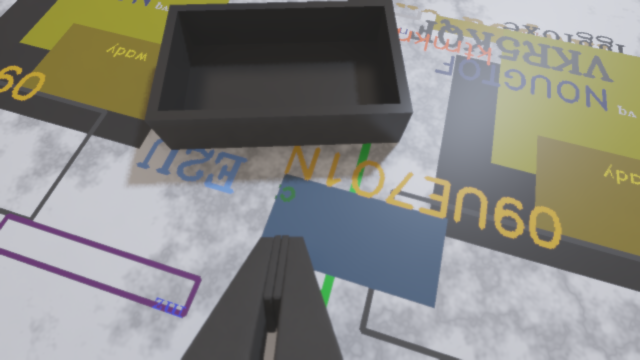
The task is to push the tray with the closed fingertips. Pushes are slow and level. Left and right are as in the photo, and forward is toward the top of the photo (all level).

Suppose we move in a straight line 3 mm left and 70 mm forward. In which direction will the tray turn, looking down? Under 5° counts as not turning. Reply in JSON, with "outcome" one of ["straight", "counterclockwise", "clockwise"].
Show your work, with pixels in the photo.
The push goes from (283, 251) to (283, 81).
In the photo, it goes mostly up.
The center of mass is at (284, 78). Projected to the push's height, it's at (283, 70).
The push's line passes through the center of mass.
Pushing up, through the center of mass, slides it with almost no turn.
Answer: {"outcome": "straight"}

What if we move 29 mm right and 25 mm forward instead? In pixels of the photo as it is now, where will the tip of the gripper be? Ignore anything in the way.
(366, 180)

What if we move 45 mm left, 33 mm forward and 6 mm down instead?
(171, 168)
